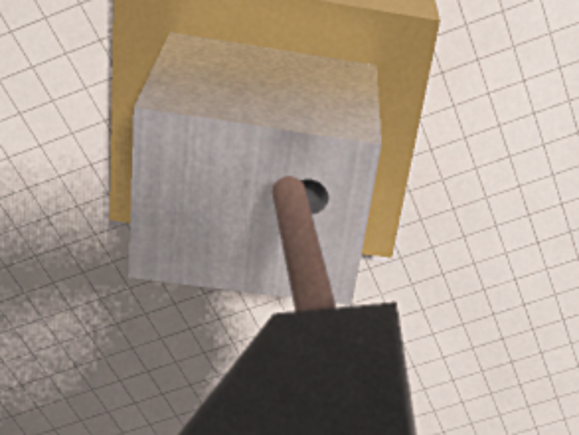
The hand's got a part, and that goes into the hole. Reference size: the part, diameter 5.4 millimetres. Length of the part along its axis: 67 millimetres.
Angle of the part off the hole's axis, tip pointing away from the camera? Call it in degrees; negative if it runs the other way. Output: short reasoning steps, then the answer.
Tip at (288, 191)
30 mm back along its center line: (308, 278)
If it were straight, that would be at (277, 289)
The difference has a component of 13.1 px towards the camera
At about 6.05 px/mm, that's 13.1 / 6.05 = 2.2 mm
Its tail end leans asin(2.2 / 30) = 4° that way, so its tip points away from the camera
So: 4

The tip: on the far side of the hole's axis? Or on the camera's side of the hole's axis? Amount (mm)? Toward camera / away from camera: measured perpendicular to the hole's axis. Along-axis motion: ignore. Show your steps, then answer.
Tip at (288, 191), hole at (308, 197)
Gap along the axis ≈ 9.3 mm
Pushed straight in, it lands at (291, 166)
Its miss has a component of 28.3 px towards the camera
Scale that way ≈ 5.16 px/mm
Offset = 28.3 / 5.16 = 5.5 mm
So: camera's side, 5.5 mm

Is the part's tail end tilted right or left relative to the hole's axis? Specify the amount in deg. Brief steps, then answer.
Tip at (288, 191)
30 mm back along its center line: (308, 278)
If it were straight, that would be at (277, 289)
The difference has a component of 30.0 px right
At about 7.21 px/mm, that's 30.0 / 7.21 = 4.2 mm
Its tail end leans asin(4.2 / 30) = 8° that way, so its tip points left
So: right, 8°

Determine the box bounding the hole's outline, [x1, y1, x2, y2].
[288, 179, 328, 214]

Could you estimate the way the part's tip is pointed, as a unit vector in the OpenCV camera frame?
[-0.19, -0.51, 0.84]

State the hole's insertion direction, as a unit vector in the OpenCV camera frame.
[-0.04, -0.56, 0.83]

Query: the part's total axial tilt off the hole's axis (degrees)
9°
